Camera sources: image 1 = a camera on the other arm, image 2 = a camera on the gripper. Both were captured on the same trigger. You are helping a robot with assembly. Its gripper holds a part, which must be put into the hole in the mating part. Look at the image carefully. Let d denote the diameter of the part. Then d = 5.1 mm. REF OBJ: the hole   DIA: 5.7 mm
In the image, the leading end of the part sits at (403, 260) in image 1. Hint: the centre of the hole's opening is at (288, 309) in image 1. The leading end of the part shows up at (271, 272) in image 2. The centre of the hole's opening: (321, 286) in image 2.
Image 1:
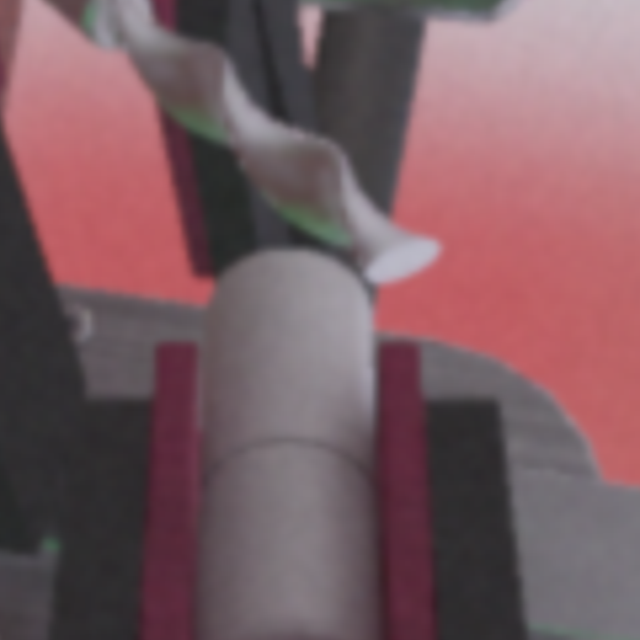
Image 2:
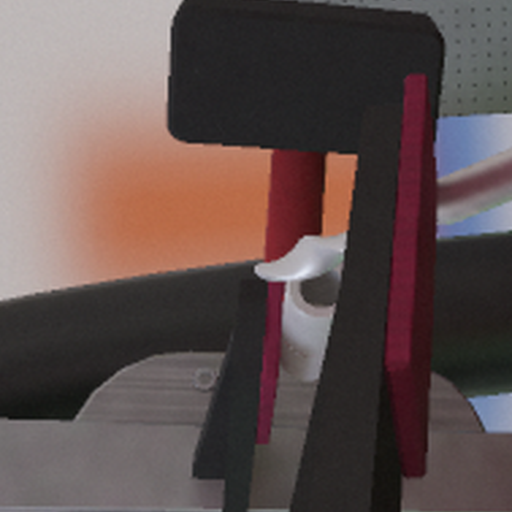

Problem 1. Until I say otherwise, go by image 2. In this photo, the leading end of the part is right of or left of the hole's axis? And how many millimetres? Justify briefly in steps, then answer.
Leading end at (271, 272), hole at (321, 286)
Gap along the axis ≈ 4.4 mm
Pushed straight in, it lands at (270, 284)
Its miss has a component of 51.4 px left
Scale that way ≈ 7.98 px/mm
Offset = 51.4 / 7.98 = 6.4 mm
Answer: Left, 6.4 mm
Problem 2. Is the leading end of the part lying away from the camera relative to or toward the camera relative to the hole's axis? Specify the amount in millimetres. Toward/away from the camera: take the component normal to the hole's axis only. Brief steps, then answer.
Image 2: leading end at (271, 272), hole at (321, 286)
Image 1: leading end at (403, 260), hole at (288, 309)
Let g be the gap along the axis, d the offset away from image 2's camera, and s the offset to the right in image 2
s ≈ -6.4 mm
In image 2 it looks 0.6 mm out along the axis: 0.35 g + 0.94 d + 0.05 s = 0.6
In image 1 it looks 2.8 mm out along the axis: 0.64 g + 0.77 d - 0.07 s = 2.8
Solving: g = 4.5 mm, d = -0.7 mm
Answer: Toward, 0.7 mm
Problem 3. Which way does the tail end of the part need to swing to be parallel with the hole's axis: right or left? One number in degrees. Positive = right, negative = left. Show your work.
Leading end at (271, 272)
30 mm back along its center line: (433, 206)
If it were straight, that would be at (281, 169)
The difference has a component of 156.6 px right
At about 9.54 px/mm, that's 156.6 / 9.54 = 16.4 mm
Its tail end leans asin(16.4 / 30) = 33° that way, so its leading end points left
Answer: -33
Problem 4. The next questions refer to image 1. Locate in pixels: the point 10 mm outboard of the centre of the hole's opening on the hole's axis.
(288, 199)
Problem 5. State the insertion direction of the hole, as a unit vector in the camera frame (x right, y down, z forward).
[0.00, 0.67, -0.74]
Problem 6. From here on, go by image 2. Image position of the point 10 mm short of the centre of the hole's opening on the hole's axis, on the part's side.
(327, 258)
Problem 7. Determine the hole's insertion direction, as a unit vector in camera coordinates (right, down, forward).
[-0.22, 0.44, 0.87]
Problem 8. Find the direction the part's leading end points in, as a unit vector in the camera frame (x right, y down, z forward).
[-0.72, 0.31, 0.63]
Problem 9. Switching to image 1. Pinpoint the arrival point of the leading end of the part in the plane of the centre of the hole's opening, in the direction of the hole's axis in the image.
(405, 310)
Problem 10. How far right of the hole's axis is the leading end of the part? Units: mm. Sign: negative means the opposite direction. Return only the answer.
6.5
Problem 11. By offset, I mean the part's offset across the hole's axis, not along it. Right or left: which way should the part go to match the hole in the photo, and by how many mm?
Left, 6.5 mm
